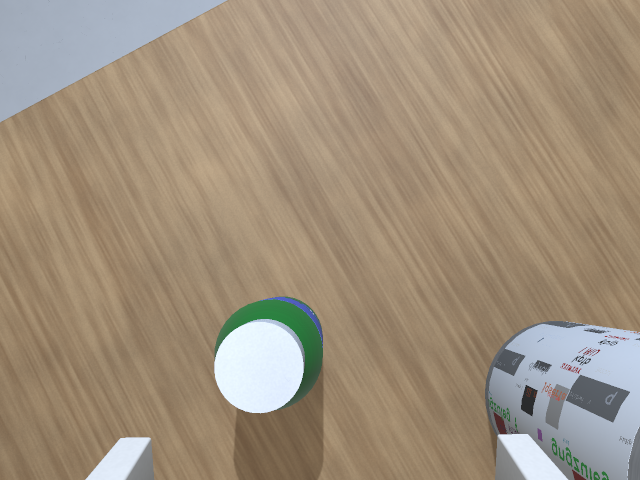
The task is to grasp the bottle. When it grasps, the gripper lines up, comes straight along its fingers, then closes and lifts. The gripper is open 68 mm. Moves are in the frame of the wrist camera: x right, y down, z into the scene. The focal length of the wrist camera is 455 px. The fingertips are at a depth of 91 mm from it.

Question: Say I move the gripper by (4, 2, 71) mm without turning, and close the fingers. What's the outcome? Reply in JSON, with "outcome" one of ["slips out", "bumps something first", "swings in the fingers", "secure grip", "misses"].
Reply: {"outcome": "bumps something first"}
